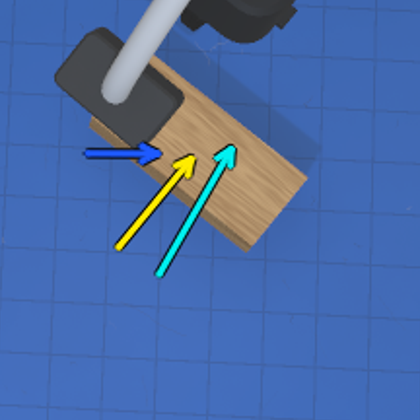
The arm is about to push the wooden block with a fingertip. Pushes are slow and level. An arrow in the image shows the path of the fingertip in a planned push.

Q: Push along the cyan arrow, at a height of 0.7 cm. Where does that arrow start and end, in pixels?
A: From (159, 274) to (231, 148)

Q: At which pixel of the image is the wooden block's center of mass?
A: (196, 151)

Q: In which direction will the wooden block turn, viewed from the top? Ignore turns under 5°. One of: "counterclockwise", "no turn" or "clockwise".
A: counterclockwise
